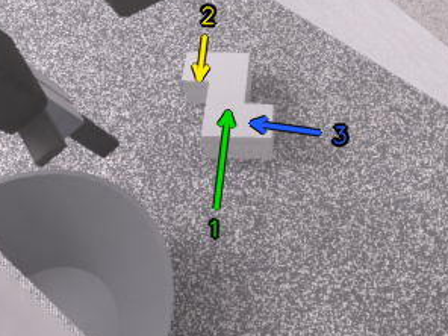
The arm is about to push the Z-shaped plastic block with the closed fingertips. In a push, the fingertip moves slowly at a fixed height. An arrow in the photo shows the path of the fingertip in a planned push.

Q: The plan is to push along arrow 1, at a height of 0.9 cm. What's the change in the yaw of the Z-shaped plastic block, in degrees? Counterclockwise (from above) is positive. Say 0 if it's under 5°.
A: 0
